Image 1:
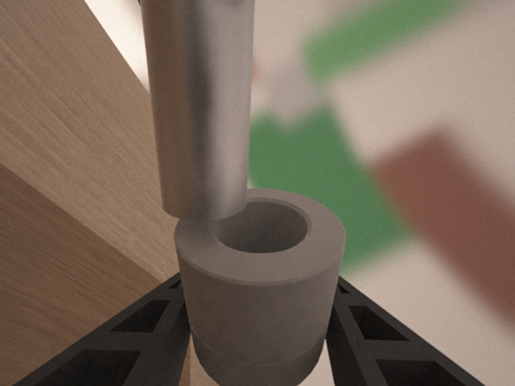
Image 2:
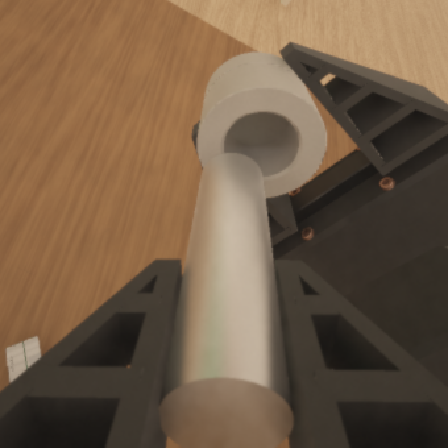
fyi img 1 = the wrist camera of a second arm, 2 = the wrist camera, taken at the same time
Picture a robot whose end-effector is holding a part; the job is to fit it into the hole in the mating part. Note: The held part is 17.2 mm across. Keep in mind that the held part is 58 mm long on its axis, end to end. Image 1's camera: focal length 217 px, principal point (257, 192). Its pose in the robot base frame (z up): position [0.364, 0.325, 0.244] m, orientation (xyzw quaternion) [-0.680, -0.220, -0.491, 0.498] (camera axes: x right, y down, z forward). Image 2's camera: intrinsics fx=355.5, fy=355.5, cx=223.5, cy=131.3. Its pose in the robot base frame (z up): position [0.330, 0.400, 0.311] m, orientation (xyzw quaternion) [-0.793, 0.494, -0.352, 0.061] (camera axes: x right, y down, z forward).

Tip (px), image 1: (206, 201)
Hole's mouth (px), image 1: (259, 219)
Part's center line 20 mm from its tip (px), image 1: (203, 99)
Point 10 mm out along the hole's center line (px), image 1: (260, 176)
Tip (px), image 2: (231, 180)
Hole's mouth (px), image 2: (261, 147)
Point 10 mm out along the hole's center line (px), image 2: (264, 168)
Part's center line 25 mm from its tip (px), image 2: (230, 242)
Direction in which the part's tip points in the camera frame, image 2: [0.03, -0.40, 0.92]
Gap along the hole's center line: 4.3 mm
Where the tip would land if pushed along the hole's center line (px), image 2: (231, 171)
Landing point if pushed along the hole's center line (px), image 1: (207, 219)
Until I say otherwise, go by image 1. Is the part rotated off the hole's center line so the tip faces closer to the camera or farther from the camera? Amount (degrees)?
3° closer
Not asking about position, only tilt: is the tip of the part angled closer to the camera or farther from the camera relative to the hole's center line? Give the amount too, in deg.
3° closer
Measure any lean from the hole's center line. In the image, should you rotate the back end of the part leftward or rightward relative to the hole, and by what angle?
Leftward, 3°
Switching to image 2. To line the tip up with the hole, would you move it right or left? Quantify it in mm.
8.7 mm right
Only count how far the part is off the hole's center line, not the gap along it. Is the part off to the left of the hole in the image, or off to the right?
It's off to the left.
